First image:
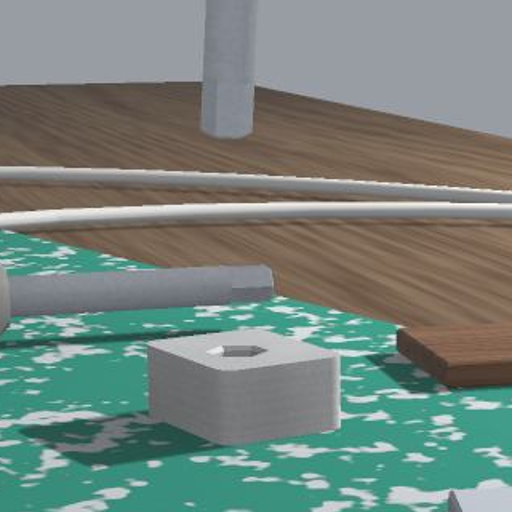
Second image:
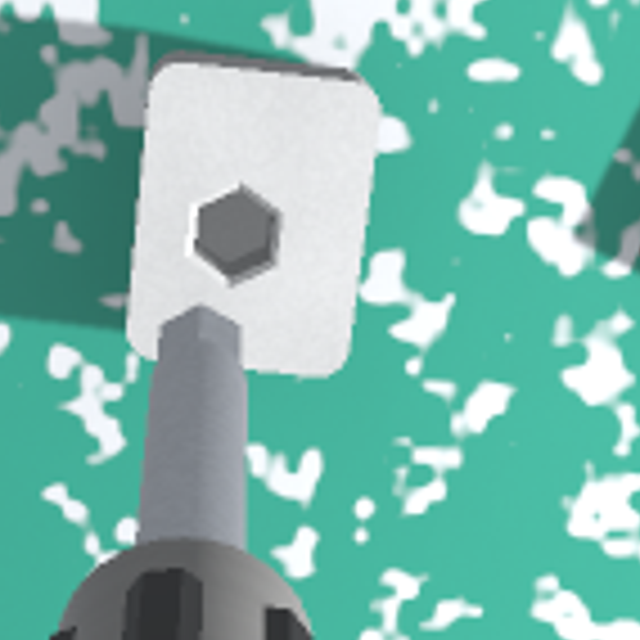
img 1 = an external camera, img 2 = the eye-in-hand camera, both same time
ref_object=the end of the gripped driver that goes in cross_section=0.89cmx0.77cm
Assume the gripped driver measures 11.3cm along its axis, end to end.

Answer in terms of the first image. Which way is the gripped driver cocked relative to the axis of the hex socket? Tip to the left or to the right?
left
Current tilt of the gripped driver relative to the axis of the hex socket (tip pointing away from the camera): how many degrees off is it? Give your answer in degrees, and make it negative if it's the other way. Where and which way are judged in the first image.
8.8
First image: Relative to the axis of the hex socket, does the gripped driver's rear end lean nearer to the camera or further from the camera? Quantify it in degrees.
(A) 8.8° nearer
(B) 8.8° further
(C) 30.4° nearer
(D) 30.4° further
A
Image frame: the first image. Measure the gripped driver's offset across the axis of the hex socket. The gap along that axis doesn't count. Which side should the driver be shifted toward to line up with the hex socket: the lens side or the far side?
the far side
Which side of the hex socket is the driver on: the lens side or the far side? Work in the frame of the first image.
the lens side
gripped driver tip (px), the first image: [226, 133]
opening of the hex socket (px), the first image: [237, 351]
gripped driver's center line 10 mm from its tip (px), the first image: [228, 76]
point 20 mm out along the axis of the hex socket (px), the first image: [235, 240]
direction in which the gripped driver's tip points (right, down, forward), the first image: [-0.09, 0.93, 0.35]
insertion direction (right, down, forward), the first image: [0.00, 0.98, 0.22]
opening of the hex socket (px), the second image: [234, 235]
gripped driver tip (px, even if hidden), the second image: [200, 345]
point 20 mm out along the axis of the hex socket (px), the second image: [239, 268]
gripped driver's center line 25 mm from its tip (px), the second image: [195, 452]
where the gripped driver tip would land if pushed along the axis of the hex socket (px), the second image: [196, 271]
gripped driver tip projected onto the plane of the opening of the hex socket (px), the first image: [230, 357]
